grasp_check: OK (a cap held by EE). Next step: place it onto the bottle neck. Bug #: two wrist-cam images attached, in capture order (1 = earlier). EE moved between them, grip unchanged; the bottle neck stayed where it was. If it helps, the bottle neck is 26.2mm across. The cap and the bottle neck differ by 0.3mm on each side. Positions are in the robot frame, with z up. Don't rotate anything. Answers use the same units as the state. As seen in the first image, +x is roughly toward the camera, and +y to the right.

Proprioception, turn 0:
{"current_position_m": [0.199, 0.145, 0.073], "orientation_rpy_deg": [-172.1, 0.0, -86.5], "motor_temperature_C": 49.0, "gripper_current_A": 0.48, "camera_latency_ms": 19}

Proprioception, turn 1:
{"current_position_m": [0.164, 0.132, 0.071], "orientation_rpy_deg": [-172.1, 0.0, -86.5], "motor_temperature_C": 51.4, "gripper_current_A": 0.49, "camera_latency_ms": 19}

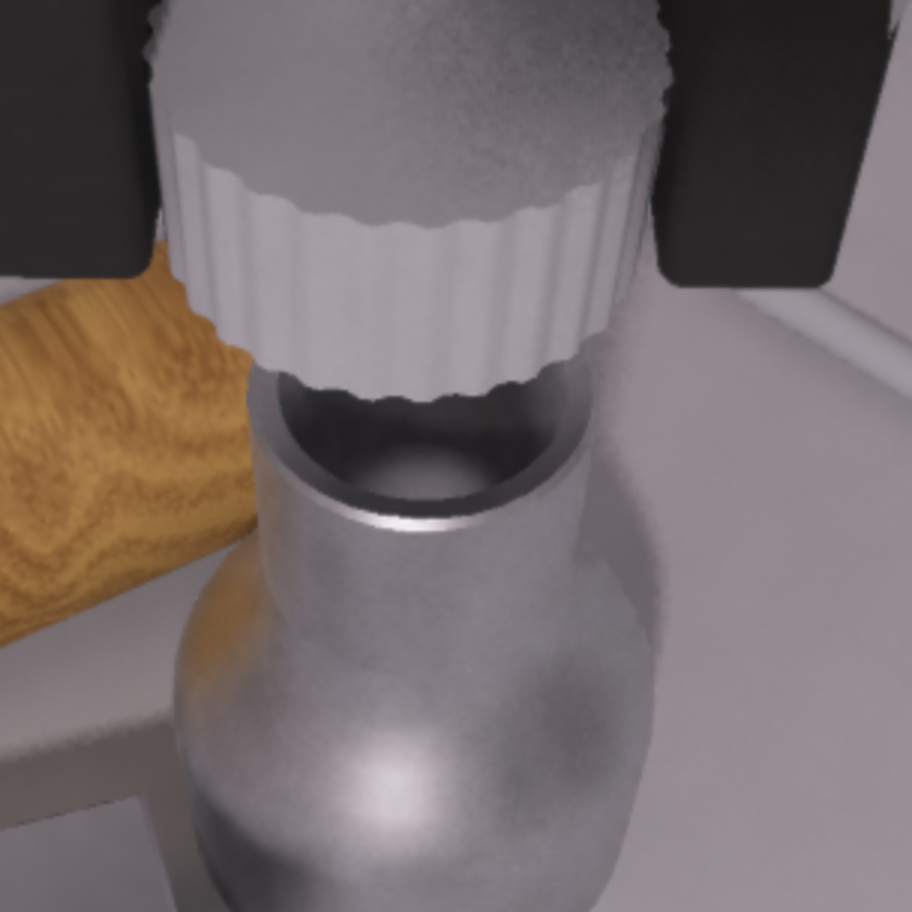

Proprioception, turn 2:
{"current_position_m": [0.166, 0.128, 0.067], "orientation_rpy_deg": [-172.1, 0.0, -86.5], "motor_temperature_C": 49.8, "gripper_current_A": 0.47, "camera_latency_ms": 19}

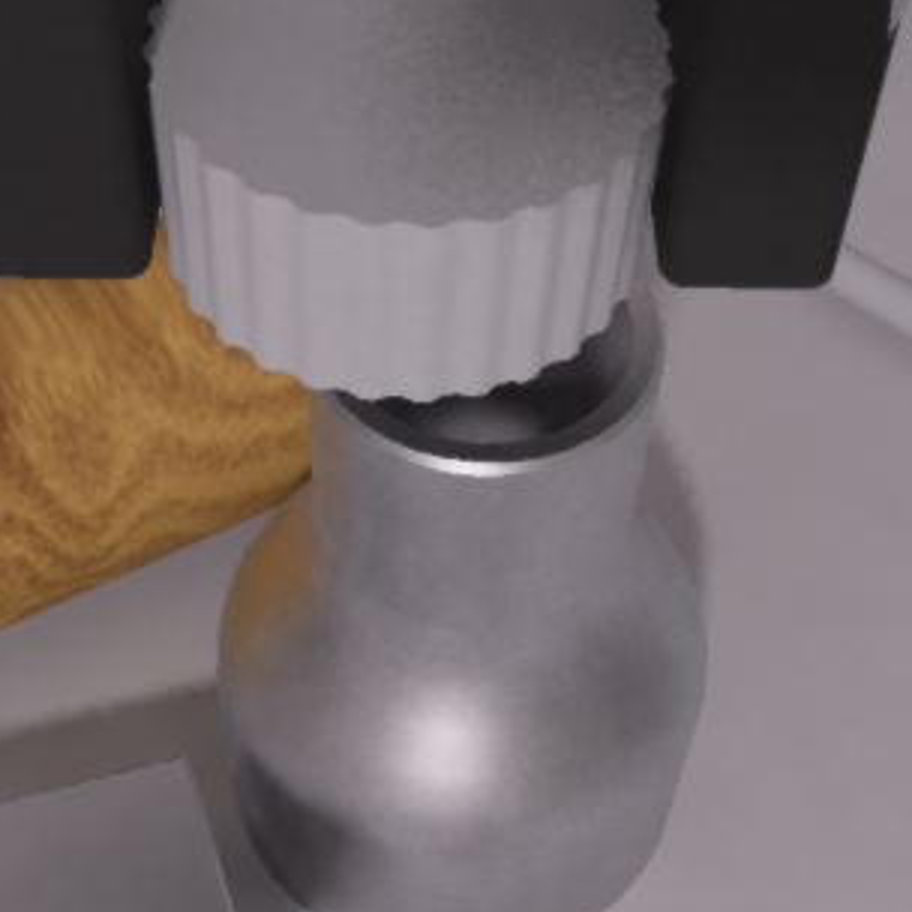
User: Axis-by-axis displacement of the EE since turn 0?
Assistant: [-0.033, -0.017, -0.006]
